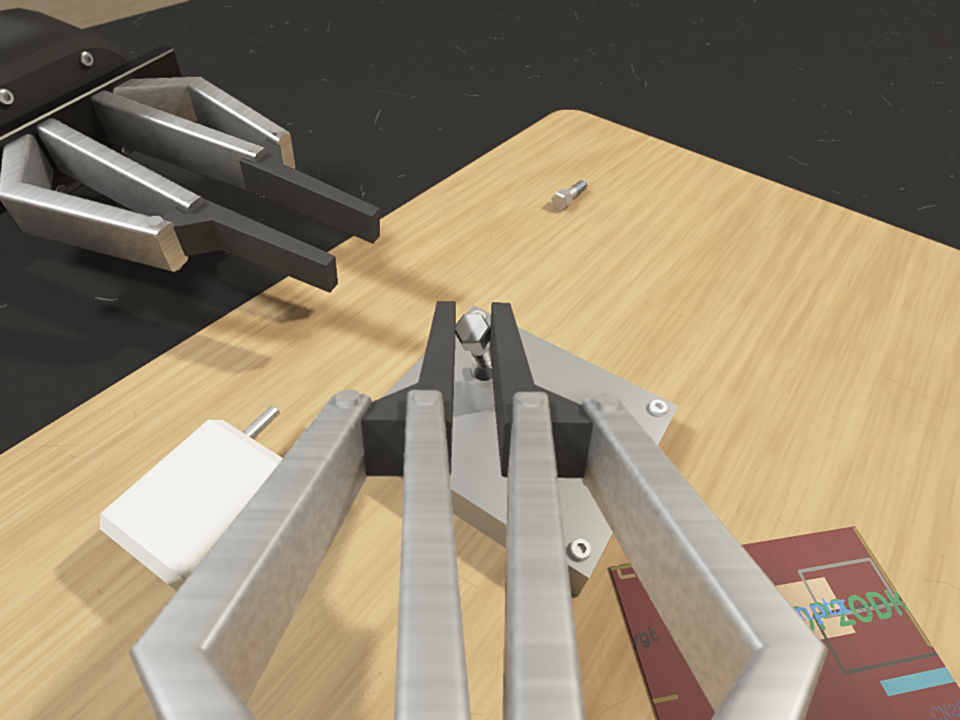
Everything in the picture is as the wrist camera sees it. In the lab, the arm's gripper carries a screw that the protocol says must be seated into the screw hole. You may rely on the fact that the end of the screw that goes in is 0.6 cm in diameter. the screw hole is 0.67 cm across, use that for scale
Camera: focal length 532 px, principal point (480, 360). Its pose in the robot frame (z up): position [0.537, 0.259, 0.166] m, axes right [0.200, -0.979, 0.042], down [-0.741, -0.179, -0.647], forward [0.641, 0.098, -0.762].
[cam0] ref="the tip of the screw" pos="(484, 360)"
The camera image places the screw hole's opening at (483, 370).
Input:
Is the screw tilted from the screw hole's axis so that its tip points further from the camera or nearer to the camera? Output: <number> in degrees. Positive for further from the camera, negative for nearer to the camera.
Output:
18

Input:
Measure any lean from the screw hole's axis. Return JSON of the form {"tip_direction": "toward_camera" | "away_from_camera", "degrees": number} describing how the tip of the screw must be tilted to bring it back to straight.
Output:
{"tip_direction": "toward_camera", "degrees": 18}

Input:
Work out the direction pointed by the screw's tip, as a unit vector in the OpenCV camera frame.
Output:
[0.16, 0.39, 0.91]

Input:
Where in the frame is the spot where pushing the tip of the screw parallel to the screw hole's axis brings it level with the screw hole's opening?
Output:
(483, 370)

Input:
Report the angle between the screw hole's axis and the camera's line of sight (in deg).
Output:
39°

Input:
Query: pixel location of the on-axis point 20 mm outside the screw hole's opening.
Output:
(486, 329)

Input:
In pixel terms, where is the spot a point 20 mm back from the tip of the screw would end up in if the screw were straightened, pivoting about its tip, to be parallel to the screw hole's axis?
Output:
(487, 316)

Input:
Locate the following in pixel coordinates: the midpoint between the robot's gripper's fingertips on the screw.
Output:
(473, 323)

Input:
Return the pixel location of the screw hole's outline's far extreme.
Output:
(484, 363)

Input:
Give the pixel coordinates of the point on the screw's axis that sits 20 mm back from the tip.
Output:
(473, 333)

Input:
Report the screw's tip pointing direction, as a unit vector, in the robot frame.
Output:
[0.33, -0.14, -0.93]

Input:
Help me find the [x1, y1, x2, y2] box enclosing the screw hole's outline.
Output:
[473, 363, 493, 378]

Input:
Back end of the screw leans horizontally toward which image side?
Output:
Left

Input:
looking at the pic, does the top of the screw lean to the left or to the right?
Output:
left

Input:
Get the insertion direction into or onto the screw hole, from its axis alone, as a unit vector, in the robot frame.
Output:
[0.00, 0.00, -1.00]
